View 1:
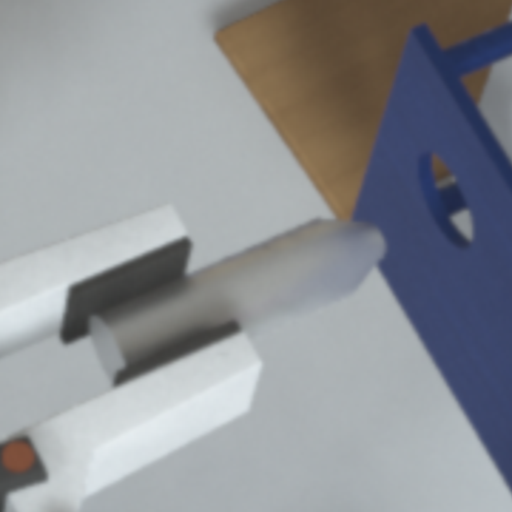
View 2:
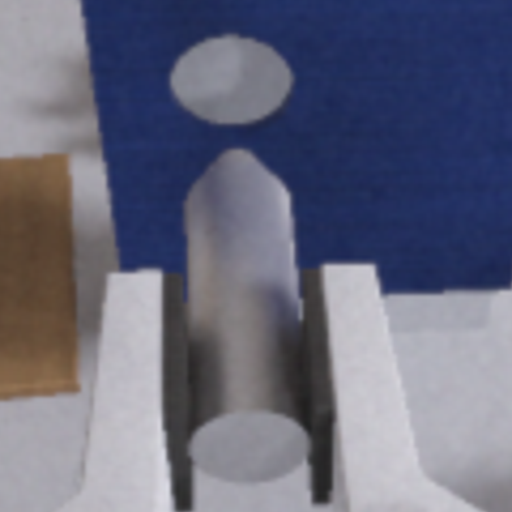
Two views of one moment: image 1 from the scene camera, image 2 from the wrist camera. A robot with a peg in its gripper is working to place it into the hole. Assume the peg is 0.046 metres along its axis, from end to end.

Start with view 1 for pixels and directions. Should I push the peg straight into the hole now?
Not yet. Shift the peg 1.2 mm toward the top of the picture and 3.0 mm toward the viewer. Then push it straight in.
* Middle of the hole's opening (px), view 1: [444, 200]
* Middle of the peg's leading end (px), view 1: [377, 238]
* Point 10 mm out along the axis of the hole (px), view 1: [387, 225]
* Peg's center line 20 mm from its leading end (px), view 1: [261, 288]
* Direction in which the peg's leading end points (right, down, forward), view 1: [0.89, -0.35, 0.28]
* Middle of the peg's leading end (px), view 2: [236, 164]
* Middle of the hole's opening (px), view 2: [232, 88]
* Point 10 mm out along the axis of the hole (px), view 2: [234, 138]
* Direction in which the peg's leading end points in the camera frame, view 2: [-0.10, -0.79, 0.61]
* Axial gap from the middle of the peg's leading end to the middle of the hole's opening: 11.3 mm
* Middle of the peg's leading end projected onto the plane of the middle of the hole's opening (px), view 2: [233, 107]
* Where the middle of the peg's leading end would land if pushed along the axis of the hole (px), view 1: [441, 210]
